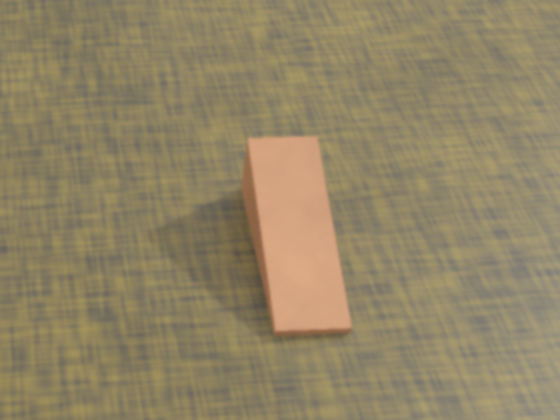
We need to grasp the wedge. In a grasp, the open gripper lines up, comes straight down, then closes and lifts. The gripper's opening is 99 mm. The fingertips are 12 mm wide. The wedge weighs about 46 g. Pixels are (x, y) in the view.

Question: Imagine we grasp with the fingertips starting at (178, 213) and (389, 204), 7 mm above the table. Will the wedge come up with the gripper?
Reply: Yes.
